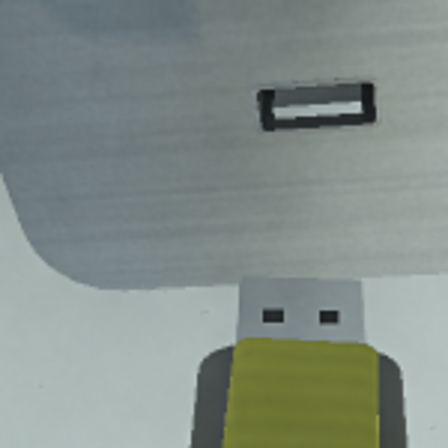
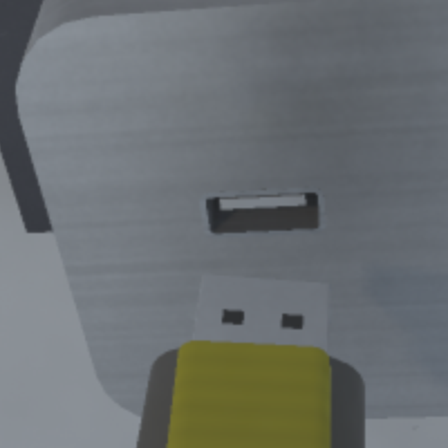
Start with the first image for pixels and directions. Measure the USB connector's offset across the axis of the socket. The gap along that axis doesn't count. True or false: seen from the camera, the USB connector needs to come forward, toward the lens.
True
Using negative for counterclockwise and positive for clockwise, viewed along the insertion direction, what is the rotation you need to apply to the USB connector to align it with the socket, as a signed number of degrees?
-8°
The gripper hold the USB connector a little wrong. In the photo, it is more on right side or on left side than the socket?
Left side
